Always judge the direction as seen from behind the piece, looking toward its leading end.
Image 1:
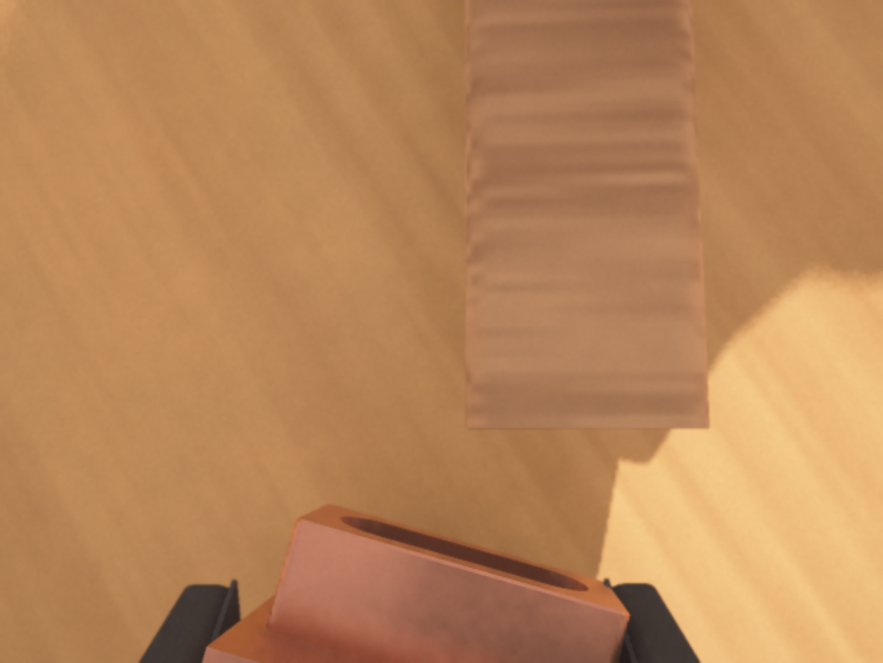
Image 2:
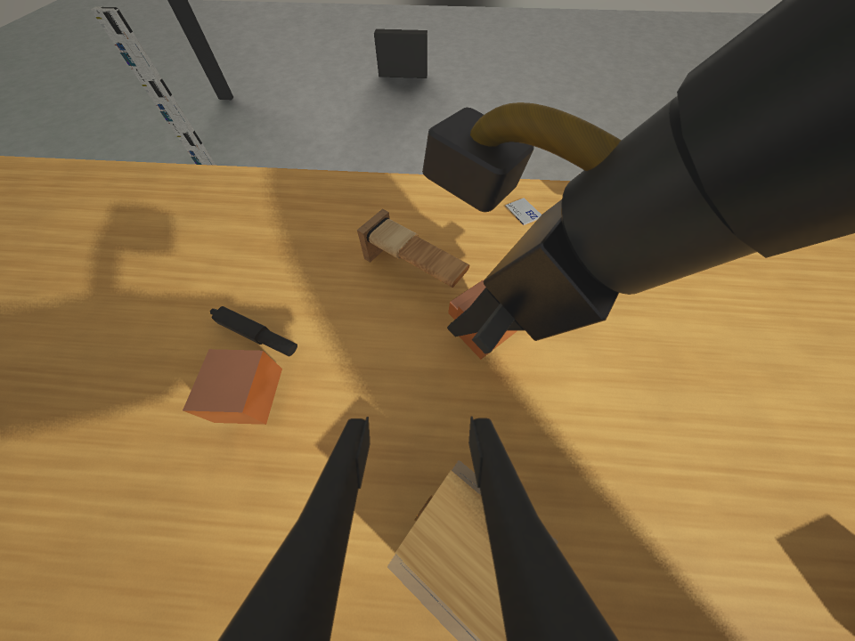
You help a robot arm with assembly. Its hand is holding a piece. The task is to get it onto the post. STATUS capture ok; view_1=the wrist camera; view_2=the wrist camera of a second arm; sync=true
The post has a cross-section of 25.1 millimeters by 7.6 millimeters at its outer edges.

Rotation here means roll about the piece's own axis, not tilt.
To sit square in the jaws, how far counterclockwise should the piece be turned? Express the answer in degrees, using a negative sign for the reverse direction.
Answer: -5

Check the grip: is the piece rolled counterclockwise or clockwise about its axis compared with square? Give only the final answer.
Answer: counterclockwise

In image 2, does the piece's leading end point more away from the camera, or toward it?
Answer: away
